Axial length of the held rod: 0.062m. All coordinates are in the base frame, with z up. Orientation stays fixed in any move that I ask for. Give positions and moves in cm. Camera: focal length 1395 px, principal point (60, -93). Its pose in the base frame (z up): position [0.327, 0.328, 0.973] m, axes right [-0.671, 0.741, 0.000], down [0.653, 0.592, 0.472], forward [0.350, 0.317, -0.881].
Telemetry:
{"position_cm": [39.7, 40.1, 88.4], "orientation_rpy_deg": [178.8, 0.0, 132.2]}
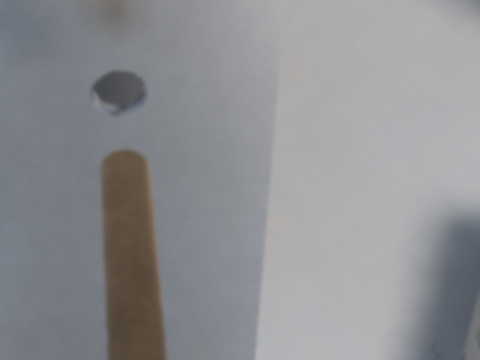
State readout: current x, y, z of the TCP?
[39.7, 40.1, 88.4]
